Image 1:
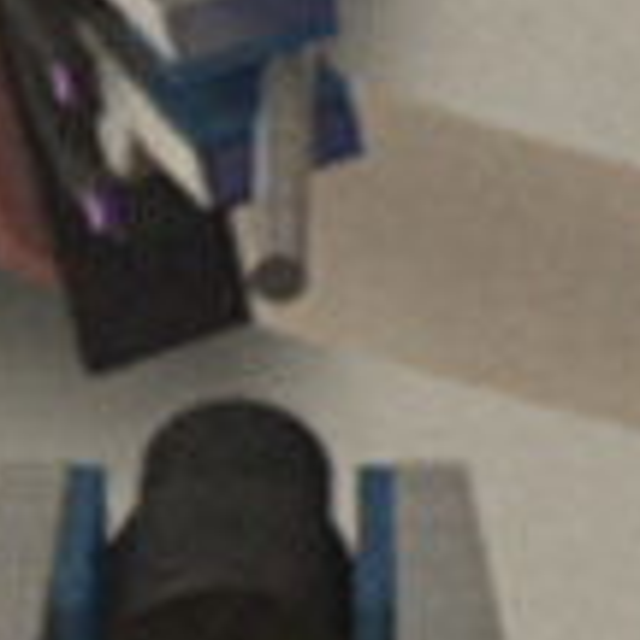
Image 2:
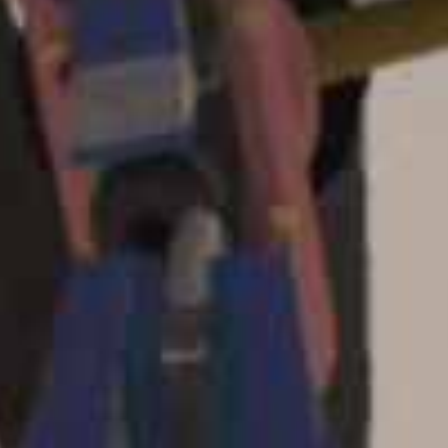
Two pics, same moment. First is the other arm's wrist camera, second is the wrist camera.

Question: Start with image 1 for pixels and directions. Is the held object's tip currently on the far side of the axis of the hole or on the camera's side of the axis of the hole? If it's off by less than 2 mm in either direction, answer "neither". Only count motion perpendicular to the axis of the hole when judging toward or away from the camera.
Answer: camera's side
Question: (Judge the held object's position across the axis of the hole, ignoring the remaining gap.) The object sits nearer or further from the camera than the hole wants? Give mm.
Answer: Nearer, 7.4 mm.
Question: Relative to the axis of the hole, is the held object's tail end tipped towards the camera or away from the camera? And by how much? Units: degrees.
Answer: 0°
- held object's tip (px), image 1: (278, 279)
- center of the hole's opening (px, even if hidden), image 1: (236, 479)
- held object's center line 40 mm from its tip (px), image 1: (287, 64)
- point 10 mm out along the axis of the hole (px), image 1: (241, 405)
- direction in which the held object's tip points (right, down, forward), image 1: [0.00, 0.56, -0.83]
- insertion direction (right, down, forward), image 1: [0.00, 0.56, -0.83]
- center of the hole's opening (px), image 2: (149, 234)
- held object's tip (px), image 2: (198, 228)
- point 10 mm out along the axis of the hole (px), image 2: (144, 251)
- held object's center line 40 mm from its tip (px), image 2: (184, 315)
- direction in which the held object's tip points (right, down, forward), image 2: [-0.01, -0.24, 0.97]
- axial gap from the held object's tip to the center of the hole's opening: 16.8 mm
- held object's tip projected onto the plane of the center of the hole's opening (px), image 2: (203, 201)
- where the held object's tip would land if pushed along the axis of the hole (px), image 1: (273, 395)
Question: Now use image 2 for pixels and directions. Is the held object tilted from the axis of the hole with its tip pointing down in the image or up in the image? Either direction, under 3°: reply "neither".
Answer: neither
